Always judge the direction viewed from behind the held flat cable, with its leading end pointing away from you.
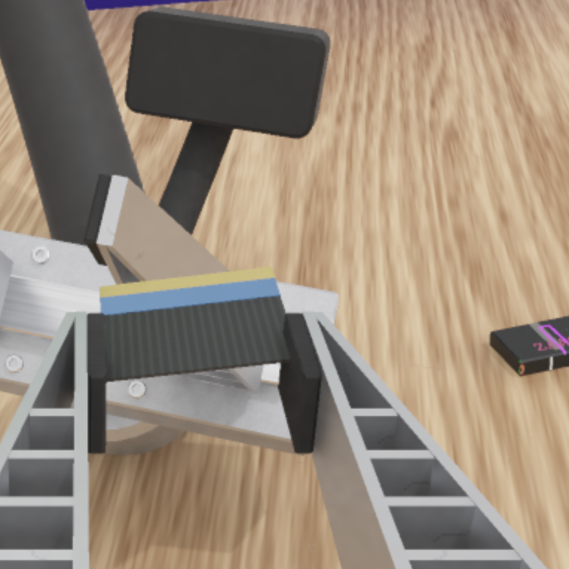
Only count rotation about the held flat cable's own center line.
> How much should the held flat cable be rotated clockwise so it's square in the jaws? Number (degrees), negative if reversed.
7
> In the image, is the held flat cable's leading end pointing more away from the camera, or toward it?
Away
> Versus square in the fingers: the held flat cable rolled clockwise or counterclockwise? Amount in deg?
Counterclockwise, 7 deg
